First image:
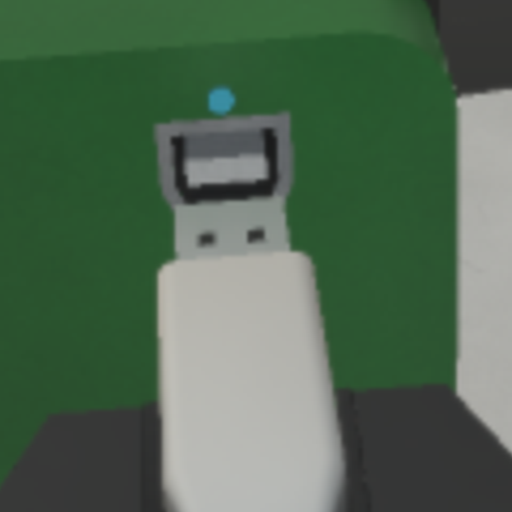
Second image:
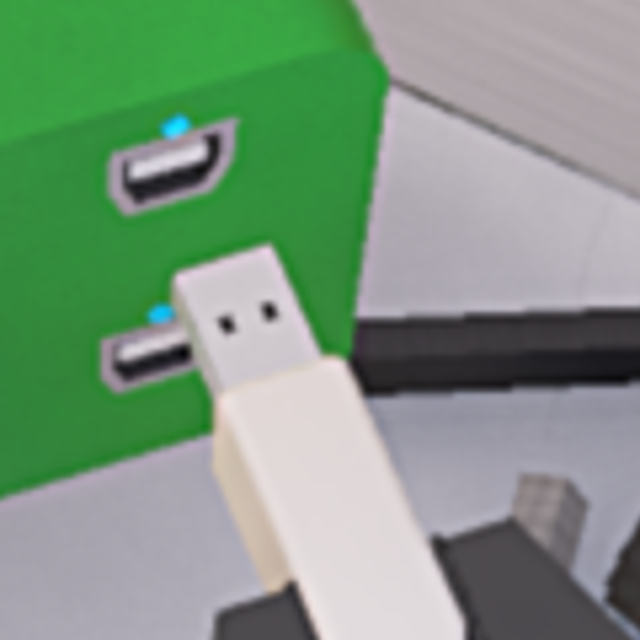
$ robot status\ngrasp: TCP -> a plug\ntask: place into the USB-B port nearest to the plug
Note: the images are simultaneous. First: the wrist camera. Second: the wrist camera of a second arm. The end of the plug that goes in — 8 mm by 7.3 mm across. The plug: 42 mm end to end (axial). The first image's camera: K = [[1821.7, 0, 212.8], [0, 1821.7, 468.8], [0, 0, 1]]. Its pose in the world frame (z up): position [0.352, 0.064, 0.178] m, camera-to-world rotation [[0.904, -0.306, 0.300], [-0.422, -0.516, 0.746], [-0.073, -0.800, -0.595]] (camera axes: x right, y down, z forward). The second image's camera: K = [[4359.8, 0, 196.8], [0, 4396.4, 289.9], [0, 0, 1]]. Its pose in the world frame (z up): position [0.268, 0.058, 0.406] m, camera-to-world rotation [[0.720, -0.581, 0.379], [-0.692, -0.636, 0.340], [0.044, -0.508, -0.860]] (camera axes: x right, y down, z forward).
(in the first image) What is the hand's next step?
It's lined up and straight, so push it straight in.
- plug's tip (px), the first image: (231, 242)
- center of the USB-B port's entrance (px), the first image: (226, 174)
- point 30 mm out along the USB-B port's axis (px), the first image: (241, 384)
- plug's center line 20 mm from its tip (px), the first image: (245, 392)
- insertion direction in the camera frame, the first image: [-0.03, -0.59, 0.80]
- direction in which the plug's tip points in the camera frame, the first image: [-0.04, -0.59, 0.80]
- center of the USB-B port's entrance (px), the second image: (171, 169)
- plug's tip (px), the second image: (219, 282)
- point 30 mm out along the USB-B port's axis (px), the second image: (306, 485)
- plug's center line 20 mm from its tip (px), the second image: (313, 495)
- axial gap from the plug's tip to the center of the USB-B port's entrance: 11.0 mm
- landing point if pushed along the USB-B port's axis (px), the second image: (171, 169)
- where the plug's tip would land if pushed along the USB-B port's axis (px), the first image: (226, 174)
